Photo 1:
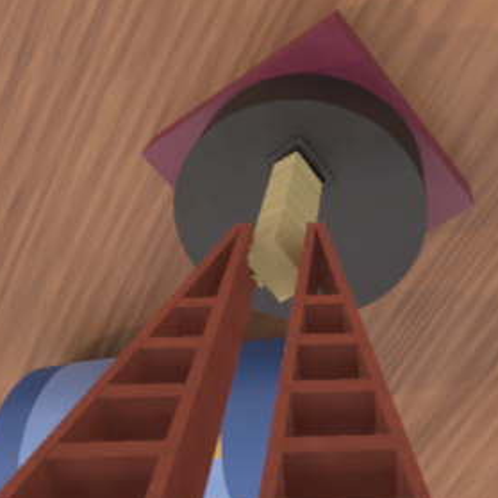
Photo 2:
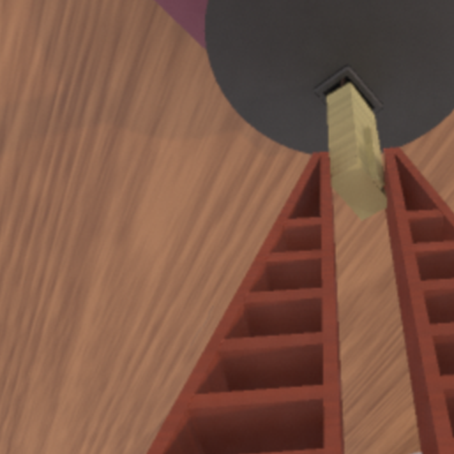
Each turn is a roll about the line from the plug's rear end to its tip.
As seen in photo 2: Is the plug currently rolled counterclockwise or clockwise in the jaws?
counterclockwise
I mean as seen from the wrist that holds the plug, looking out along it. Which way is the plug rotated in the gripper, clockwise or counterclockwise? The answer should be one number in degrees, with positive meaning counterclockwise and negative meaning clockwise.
+31.0
